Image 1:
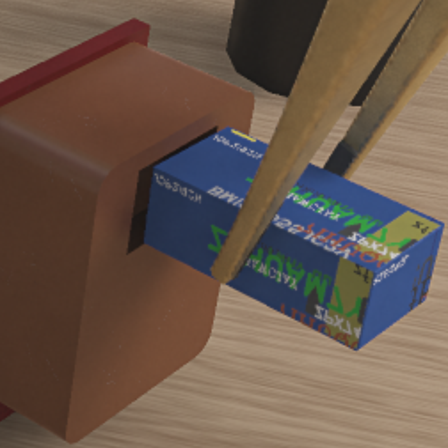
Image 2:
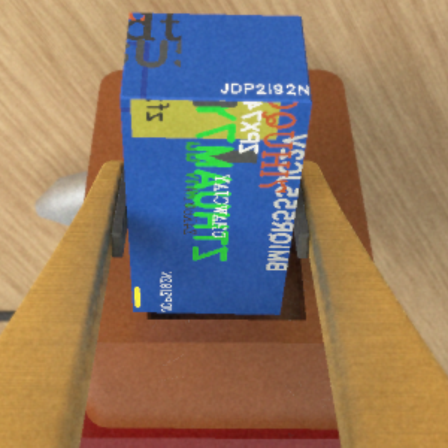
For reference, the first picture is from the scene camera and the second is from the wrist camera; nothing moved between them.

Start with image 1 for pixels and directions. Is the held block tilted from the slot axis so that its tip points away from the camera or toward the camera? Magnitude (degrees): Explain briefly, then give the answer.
Tip at (185, 183)
50 mm back along its center line: (361, 268)
If it were straight, that would be at (364, 269)
The difference has a component of 2.6 px toward the camera
At about 1.52 px/mm, that's 2.6 / 1.52 = 1.7 mm
Its back end leans asin(1.7 / 50) = 2° that way, so its tip points away from the camera
Answer: away, 2°
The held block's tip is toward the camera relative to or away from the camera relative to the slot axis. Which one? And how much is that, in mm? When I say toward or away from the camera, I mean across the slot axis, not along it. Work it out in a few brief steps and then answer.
Image 1: tip at (185, 183), slot at (172, 189)
Image 2: tip at (206, 270), slot at (225, 271)
Let g be the gap along the axis, d the offset away from image 1's camera, and s the offset downward in image 1
s ≈ -2.6 mm
In image 1 it looks 2.1 mm out along the axis: 0.9 g + 0.44 d = 2.1
In image 2 it looks -4.0 mm across the axis (right is positive): -0.84 d + 0.54 s = -4.0
Solving: g = 0.8 mm, d = 3.1 mm
Answer: away, 3.1 mm
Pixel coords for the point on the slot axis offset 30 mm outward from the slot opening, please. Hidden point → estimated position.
(277, 240)
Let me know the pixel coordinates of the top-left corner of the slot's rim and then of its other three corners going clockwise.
(139, 170), (218, 124), (203, 207), (126, 255)
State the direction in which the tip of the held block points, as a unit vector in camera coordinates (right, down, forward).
[-0.73, -0.42, 0.55]
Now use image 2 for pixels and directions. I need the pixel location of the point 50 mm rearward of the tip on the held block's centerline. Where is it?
(213, 99)
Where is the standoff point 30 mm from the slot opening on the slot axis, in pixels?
(227, 175)
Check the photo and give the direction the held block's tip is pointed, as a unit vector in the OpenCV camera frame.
[-0.02, 0.72, 0.69]
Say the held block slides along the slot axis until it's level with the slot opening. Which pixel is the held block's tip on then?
(206, 272)
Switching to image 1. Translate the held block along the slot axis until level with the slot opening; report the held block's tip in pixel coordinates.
(182, 182)
